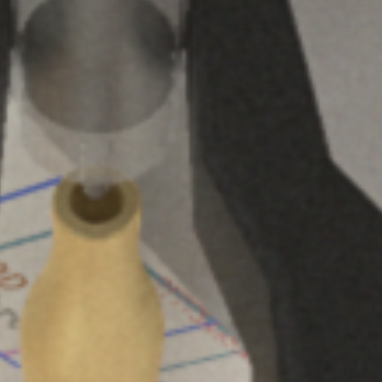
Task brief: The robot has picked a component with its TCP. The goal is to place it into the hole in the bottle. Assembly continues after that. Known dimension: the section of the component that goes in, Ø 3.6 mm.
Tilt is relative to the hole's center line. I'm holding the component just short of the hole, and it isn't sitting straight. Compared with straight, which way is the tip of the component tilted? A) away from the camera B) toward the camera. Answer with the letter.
B

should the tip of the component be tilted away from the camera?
yes
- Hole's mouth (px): [96, 200]
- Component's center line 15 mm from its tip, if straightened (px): [97, 113]
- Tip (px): [95, 188]

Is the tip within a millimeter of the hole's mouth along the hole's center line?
Yes
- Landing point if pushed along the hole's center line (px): [95, 189]
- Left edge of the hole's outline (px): [68, 199]
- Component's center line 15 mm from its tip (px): [97, 105]

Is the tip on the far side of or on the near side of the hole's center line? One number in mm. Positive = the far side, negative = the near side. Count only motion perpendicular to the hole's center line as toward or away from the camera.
1.6
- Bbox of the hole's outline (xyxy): [68, 176, 124, 224]
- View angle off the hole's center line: 33 deg
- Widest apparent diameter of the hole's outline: 57 px
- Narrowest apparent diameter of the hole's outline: 47 px
